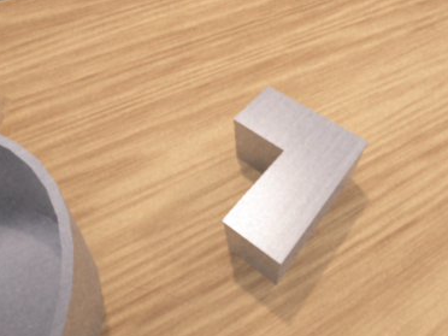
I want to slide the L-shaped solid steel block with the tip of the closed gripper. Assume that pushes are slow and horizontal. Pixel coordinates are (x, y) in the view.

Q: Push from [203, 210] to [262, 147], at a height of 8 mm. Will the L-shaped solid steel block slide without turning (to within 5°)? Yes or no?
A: No
